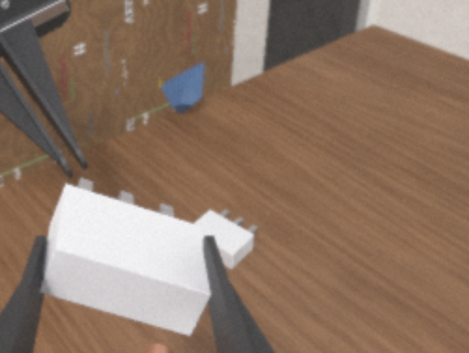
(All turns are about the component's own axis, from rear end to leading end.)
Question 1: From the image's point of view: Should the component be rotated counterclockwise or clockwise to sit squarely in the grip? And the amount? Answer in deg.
20 deg counterclockwise
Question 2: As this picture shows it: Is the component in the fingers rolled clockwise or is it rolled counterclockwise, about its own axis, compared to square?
Clockwise
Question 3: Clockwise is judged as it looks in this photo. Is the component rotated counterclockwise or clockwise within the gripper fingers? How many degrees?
20 deg clockwise
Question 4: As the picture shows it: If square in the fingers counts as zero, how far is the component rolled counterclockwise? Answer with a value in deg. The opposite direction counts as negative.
-20
